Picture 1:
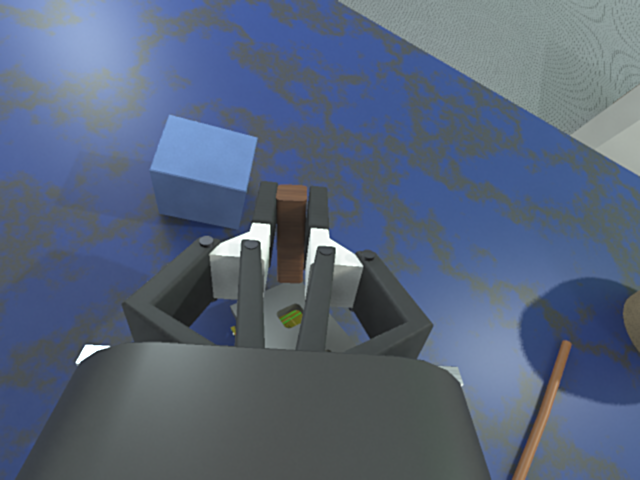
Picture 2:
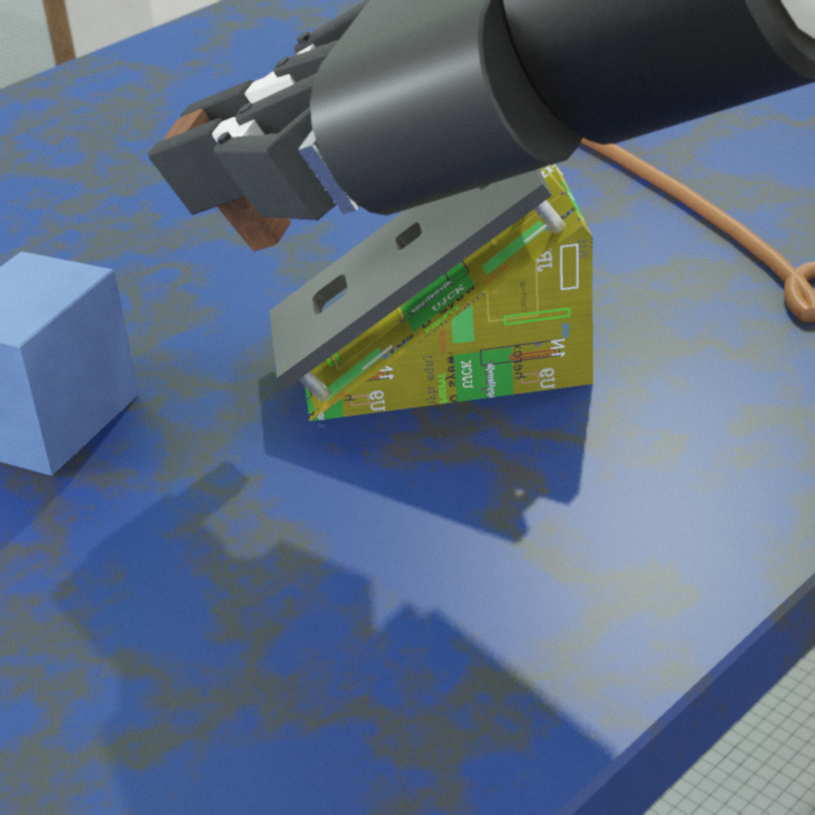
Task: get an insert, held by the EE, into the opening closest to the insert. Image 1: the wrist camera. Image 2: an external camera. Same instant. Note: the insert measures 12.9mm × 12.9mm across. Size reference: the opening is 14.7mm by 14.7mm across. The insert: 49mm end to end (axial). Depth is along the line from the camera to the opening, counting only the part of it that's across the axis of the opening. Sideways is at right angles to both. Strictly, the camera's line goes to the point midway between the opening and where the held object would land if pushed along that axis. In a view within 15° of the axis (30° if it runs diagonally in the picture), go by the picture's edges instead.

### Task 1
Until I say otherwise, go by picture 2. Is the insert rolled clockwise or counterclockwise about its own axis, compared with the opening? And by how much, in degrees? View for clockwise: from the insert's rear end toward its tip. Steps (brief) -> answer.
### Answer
Across its tip, its midline runs from [264, 248] to [279, 223]
Matched to the opening, that would run from [272, 244] to [271, 227]
So it's rolled about 32° clockwise
Answer: Clockwise, 32 deg

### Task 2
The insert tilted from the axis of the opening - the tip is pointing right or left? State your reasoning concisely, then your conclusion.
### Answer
Tip at [272, 236]
30 mm back along its center line: [217, 168]
If it were straight, that would be at [212, 173]
The difference has a component of 6.9 px right
At about 3.07 px/mm, that's 6.9 / 3.07 = 2.2 mm
Its rear end leans asin(2.2 / 30) = 4° that way, so its tip points left
Answer: Left

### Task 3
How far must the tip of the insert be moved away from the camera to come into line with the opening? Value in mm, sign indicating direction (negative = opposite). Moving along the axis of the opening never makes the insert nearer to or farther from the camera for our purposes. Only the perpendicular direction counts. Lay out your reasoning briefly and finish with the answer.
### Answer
Picture 2: tip at [272, 236], opening at [329, 294]
Picture 1: tip at [290, 274], opening at [292, 315]
Let g be the gap along the axis, d the offset away from picture 2's camera, and s the offset to the right in picture 2
s ≈ -0.6 mm
In picture 2 it looks 27.4 mm out along the axis: 0.9 g + 0.43 d = 27.4
In picture 1 it looks 0.8 mm across the axis (right is positive): 0.75 d + 0.66 s = 0.8
Solving: g = 29.7 mm, d = 1.6 mm
Answer: -1.6

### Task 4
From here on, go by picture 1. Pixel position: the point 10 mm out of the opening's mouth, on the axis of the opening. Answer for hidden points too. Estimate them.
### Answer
[291, 303]

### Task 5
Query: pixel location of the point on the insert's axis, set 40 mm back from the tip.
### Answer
[291, 209]

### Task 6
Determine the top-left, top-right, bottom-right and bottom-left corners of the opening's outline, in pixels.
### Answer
[274, 312], [297, 302], [310, 318], [287, 330]

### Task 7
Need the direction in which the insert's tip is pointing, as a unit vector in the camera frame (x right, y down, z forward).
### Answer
[-0.06, 0.78, 0.63]

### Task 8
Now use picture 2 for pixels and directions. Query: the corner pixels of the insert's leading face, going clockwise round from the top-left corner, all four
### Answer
[266, 228], [293, 219], [277, 244], [250, 253]

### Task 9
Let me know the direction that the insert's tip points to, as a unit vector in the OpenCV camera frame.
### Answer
[0.55, 0.68, 0.48]

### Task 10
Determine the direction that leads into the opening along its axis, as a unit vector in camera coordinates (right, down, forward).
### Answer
[0.60, 0.62, 0.51]

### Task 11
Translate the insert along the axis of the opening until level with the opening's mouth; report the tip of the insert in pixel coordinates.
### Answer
[327, 293]

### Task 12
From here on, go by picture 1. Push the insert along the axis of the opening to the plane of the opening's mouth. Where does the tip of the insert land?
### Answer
[293, 313]

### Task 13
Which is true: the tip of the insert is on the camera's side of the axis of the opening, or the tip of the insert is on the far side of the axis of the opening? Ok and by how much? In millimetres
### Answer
Far side, 1.5 mm

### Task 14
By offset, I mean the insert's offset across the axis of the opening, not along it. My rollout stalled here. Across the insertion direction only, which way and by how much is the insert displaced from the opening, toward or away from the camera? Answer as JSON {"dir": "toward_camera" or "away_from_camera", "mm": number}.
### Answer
{"dir": "away_from_camera", "mm": 1.5}
